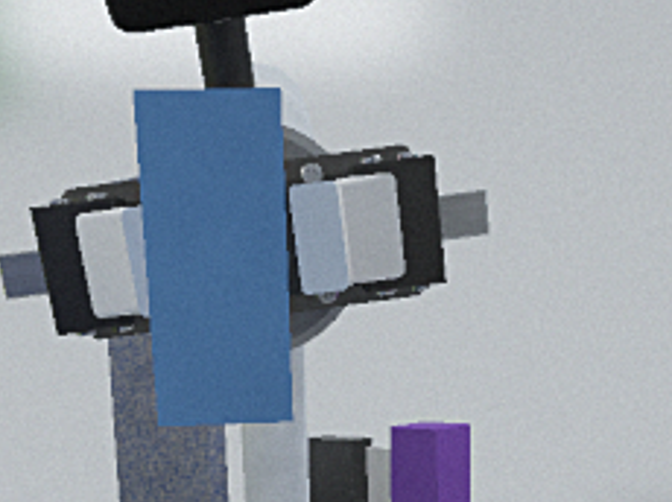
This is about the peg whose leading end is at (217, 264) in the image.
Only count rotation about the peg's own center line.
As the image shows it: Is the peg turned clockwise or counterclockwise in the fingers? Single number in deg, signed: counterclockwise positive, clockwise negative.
-6.3
